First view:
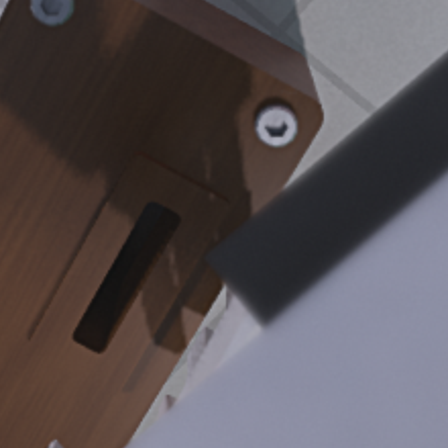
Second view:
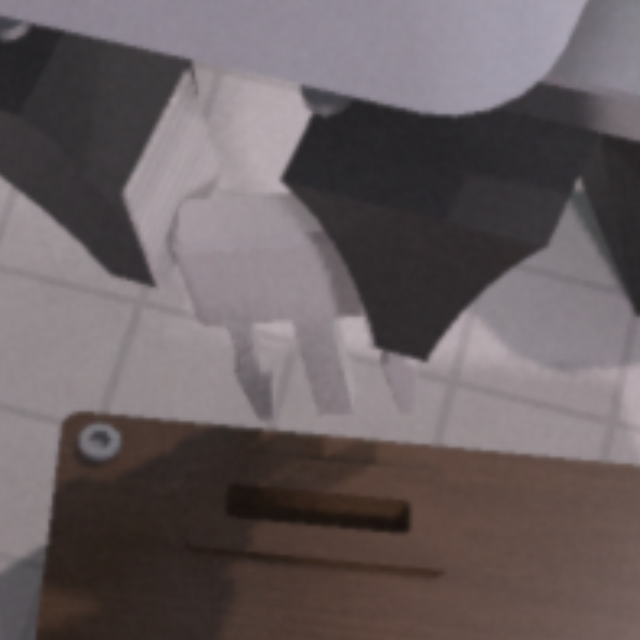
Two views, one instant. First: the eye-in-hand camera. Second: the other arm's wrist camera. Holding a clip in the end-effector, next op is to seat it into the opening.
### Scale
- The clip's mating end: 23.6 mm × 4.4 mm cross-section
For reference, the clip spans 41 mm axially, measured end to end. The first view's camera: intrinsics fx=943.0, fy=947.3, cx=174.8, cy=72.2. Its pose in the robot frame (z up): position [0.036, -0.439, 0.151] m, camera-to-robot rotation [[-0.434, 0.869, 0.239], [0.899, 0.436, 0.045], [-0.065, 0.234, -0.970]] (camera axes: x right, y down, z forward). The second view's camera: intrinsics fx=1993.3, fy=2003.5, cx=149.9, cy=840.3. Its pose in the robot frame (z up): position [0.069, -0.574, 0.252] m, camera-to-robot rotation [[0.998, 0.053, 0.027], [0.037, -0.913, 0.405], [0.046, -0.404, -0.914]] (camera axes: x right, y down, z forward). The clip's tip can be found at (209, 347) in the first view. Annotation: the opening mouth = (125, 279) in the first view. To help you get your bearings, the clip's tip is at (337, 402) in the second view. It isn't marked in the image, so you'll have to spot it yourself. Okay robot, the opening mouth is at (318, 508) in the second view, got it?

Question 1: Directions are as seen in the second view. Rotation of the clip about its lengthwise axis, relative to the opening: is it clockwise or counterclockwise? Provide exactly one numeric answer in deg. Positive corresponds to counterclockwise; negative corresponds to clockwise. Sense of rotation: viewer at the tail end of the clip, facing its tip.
0.0
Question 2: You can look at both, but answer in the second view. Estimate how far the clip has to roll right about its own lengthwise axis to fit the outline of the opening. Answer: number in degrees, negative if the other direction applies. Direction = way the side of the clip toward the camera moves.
0.0
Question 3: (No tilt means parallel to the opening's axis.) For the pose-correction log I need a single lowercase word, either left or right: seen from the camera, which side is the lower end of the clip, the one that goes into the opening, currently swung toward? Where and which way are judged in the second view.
right
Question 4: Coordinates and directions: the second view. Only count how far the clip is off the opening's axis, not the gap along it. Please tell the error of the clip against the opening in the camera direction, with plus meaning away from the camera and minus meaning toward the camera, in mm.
+14.4 mm
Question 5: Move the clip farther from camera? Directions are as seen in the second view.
No
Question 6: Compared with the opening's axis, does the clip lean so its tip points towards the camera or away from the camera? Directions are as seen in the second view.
away
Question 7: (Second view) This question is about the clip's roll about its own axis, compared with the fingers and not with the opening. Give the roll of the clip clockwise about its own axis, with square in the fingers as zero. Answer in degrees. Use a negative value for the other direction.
-20.9
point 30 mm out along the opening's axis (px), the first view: (93, 401)
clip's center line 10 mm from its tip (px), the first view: (211, 367)
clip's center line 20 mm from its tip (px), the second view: (314, 316)
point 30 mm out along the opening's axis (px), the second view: (350, 367)
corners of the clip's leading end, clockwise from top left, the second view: (259, 392), (418, 382), (417, 412), (257, 421)
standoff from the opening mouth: 3.8 mm
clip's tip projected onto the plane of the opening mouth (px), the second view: (333, 419)
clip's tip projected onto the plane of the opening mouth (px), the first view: (210, 333)
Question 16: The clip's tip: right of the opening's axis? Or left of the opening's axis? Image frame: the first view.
right
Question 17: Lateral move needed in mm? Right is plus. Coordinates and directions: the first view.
-13.0 mm
